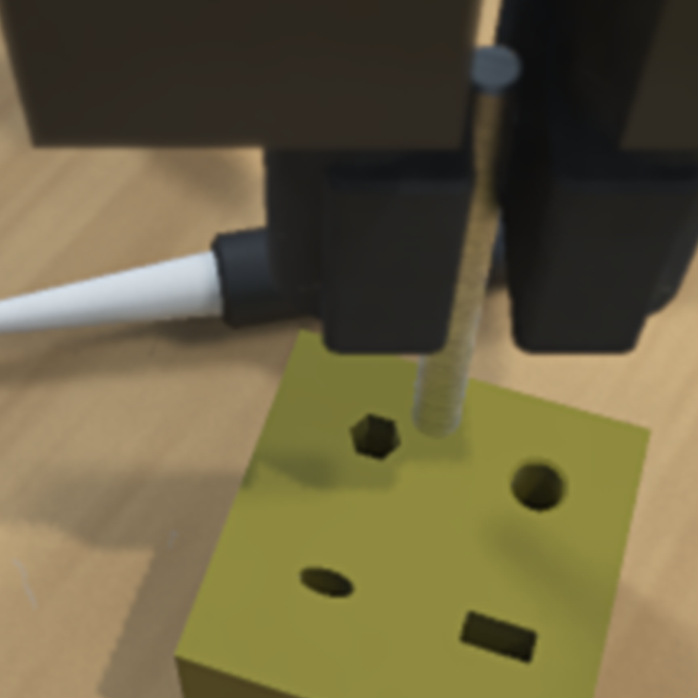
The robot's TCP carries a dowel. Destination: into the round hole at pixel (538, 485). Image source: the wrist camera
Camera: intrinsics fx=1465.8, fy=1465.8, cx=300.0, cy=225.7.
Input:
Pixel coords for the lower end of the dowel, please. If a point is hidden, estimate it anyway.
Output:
(435, 418)

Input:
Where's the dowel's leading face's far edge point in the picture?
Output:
(439, 402)

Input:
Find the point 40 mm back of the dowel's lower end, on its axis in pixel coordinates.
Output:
(481, 130)

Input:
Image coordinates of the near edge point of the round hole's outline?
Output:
(533, 508)

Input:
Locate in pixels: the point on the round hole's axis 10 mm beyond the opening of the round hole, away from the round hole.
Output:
(553, 435)

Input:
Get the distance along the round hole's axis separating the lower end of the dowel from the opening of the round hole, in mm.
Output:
11 mm

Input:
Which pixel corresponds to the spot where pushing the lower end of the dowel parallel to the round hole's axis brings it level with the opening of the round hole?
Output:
(427, 471)

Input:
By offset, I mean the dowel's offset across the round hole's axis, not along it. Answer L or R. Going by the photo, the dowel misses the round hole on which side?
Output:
L

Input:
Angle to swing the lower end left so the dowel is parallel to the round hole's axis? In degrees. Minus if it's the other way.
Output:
0
